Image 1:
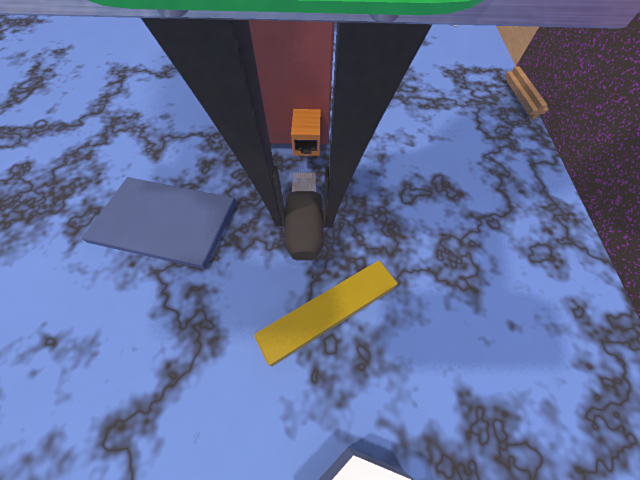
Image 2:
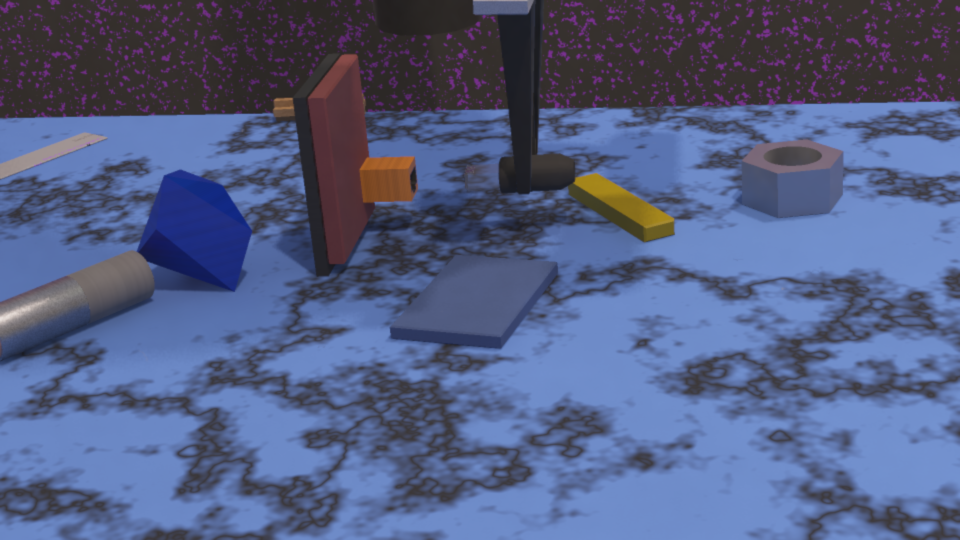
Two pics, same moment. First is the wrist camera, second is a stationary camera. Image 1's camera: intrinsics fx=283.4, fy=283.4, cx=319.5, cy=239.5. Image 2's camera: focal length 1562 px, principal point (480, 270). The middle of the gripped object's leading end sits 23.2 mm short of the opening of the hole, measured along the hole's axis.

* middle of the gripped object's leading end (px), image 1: (304, 176)
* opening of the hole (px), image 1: (305, 145)
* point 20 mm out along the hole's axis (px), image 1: (304, 172)
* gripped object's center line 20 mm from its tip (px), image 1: (304, 207)
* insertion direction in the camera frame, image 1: [0.01, -0.87, 0.50]
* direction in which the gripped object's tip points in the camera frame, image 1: [-0.03, -0.86, 0.51]
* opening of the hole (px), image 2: (413, 178)
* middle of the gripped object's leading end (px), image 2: (466, 177)
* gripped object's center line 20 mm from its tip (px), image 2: (512, 174)
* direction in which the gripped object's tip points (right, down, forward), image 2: [-0.99, 0.05, 0.13]
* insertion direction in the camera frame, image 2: [-0.99, 0.02, 0.16]
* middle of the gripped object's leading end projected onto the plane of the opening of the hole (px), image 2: (413, 178)
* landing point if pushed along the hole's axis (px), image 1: (305, 145)
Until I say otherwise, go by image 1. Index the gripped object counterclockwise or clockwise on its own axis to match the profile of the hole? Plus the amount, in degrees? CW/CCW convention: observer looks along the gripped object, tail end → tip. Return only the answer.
0.0°
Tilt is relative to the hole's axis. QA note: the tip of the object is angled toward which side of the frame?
Left
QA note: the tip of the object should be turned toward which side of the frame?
Right
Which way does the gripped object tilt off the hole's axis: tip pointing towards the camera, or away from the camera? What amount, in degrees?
1.4° away
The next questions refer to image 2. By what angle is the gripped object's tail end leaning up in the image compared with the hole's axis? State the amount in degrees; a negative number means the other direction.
+2.0
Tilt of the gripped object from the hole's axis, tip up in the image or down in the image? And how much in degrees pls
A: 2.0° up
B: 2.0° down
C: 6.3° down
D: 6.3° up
B
